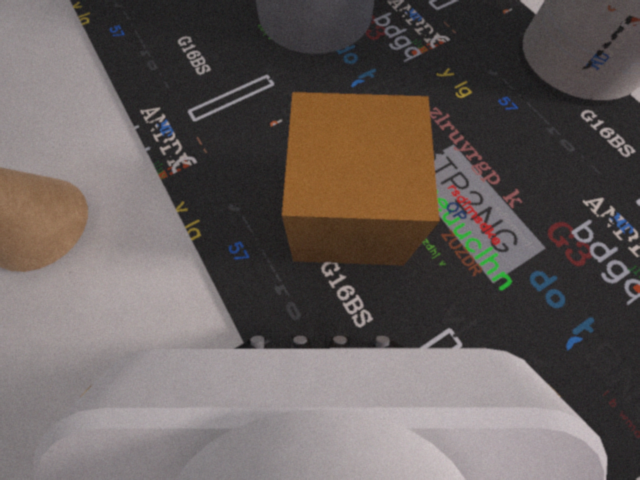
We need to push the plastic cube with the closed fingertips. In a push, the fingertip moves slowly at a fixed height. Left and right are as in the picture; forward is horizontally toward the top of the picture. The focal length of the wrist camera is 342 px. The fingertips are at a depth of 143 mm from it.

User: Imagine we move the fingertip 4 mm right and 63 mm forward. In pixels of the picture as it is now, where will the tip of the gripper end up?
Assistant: (328, 202)

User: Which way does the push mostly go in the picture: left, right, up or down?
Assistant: up

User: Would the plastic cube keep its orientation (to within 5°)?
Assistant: No.
